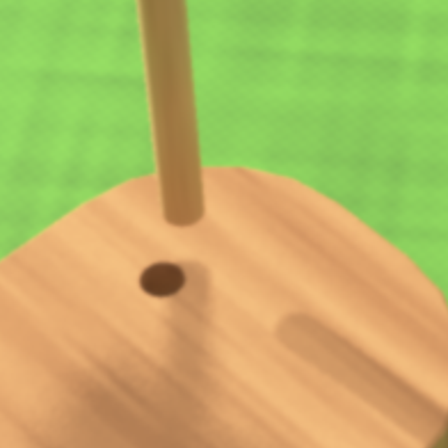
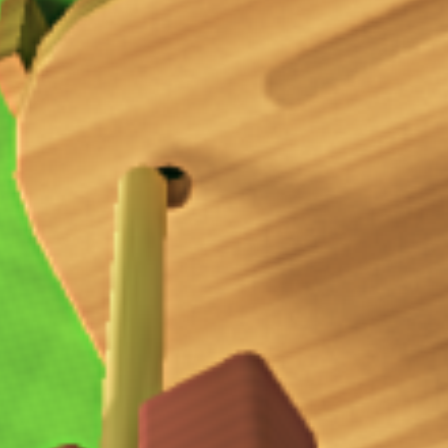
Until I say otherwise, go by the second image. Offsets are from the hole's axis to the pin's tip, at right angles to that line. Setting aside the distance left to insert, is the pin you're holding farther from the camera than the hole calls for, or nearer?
Nearer
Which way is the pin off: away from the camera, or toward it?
toward
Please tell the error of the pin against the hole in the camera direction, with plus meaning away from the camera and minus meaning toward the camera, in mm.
-3.4 mm
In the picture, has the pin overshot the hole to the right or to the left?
It has overshot to the left.
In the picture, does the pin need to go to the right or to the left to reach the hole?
It needs to go to the right.
